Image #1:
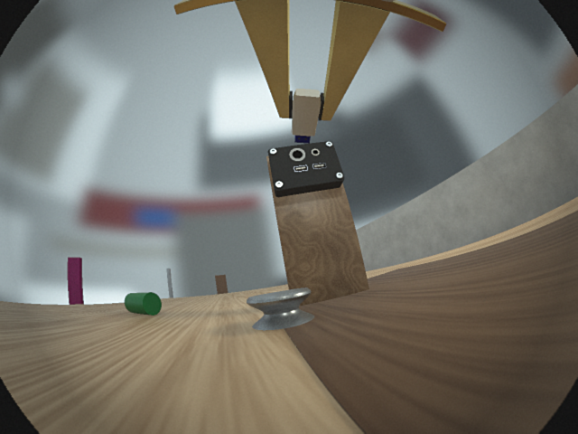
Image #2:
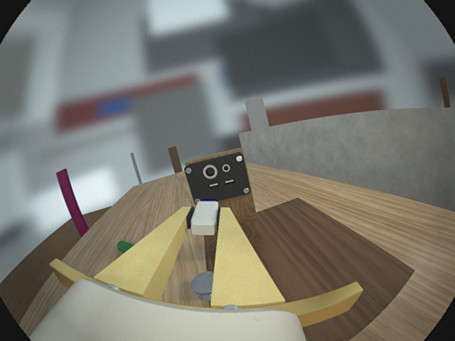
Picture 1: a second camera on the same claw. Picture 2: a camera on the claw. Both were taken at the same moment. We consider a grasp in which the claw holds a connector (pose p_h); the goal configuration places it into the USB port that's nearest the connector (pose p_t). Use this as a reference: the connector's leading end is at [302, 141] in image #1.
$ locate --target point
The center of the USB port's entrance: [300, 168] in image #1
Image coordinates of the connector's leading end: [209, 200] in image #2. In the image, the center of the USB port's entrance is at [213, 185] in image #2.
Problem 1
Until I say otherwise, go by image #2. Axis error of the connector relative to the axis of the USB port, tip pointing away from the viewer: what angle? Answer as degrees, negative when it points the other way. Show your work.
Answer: If it were straight, the connector would be seen about 24° from end-on
It's seen about 23° from end-on
Its tail end leans 24 - 23 = 1° toward the viewer, so its tip points away from the viewer
Answer: 1
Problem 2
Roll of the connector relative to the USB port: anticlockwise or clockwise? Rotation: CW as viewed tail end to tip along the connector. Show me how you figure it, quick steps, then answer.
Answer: Across its tip, its midline runs from [202, 200] to [215, 200]
Matched to the USB port, that would run from [202, 202] to [215, 199]
So it's rolled about 13° clockwise
Answer: Clockwise
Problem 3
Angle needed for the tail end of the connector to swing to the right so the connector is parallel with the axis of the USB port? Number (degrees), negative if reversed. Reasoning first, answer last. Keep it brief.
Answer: Tip at [209, 200]
50 mm back along its center line: [202, 230]
If it were straight, that would be at [201, 230]
The difference has a component of 1.5 px to the right
At about 1.56 px/mm, that's 1.5 / 1.56 = 1.0 mm
Its tail end leans asin(1.0 / 50) = 1° that way, so its tip points to the left
Answer: -1
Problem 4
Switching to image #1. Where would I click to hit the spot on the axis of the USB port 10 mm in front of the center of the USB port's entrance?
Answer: [301, 163]
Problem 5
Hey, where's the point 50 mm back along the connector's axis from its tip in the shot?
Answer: [307, 92]
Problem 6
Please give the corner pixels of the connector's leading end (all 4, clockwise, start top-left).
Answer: [294, 138], [309, 139], [309, 143], [294, 142]
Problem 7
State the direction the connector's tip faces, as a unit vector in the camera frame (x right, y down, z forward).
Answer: [-0.02, 0.30, 0.95]
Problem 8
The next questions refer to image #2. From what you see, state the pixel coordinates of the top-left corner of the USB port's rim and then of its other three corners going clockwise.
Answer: [208, 184], [218, 182], [219, 186], [209, 189]
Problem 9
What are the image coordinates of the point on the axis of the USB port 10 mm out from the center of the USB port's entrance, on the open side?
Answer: [213, 188]
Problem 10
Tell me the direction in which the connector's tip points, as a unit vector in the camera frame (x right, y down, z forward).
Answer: [-0.03, -0.20, 0.98]
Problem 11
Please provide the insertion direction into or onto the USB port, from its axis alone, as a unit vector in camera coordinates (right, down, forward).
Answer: [-0.01, -0.21, 0.98]
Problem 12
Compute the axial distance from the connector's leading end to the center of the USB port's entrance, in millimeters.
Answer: 44.7 mm
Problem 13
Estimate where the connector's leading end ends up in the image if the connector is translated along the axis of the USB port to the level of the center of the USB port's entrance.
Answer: [212, 186]
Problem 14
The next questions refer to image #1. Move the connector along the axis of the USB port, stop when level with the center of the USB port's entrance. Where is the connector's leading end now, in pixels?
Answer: [299, 168]
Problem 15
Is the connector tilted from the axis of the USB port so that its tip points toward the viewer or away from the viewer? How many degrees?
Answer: 0 degrees
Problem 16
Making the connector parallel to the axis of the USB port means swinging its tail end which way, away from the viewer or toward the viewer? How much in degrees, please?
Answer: 0 degrees
